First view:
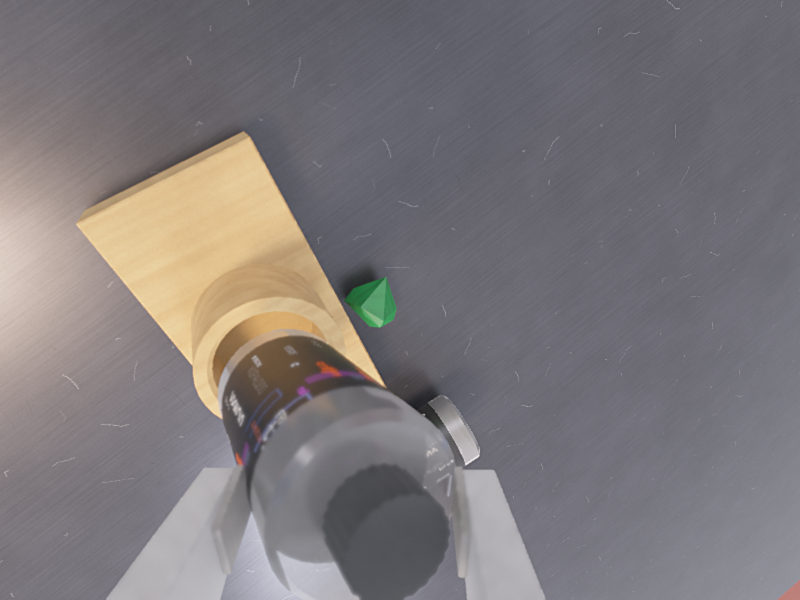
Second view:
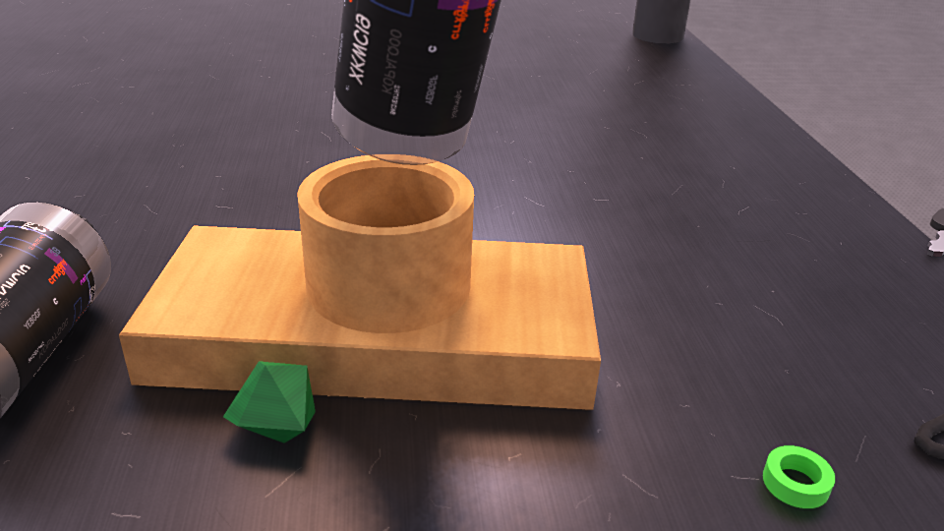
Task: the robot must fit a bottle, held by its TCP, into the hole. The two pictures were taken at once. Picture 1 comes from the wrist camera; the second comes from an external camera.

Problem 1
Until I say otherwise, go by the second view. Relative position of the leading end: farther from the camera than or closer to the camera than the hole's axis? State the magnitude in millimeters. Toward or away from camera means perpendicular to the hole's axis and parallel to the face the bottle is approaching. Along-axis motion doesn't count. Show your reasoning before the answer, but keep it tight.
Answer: The second view: leading end at [399, 127], hole at [386, 190]
The first view: leading end at [282, 388], hole at [274, 365]
Let g be the gap along the axis, d the offset away from the second view's camera, and s the offset to the right in the second view
s ≈ 4.6 mm
In the second view it looks 19.9 mm out along the axis: 0.89 g + 0.46 d = 19.9
In the first view it looks 0.4 mm across the axis (right is positive): -0.93 d - 0.36 s = 0.4
Solving: g = 23.5 mm, d = -2.2 mm
So: 2.2 mm closer
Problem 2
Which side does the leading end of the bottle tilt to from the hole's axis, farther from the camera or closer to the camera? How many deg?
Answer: 11 deg farther
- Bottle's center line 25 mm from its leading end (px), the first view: [302, 415]
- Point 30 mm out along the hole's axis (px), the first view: [289, 410]
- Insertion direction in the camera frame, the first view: [-0.38, -0.39, 0.84]
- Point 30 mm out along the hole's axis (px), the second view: [384, 106]
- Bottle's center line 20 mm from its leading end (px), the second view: [409, 72]
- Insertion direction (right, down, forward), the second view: [-0.04, 0.84, 0.54]
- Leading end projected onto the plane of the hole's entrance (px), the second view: [400, 193]
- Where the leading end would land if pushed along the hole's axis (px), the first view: [271, 355]
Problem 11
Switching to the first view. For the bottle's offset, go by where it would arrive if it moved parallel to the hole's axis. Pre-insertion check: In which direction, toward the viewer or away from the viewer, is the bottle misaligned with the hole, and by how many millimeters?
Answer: Toward the viewer, 5.1 mm
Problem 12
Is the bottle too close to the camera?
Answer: Yes.
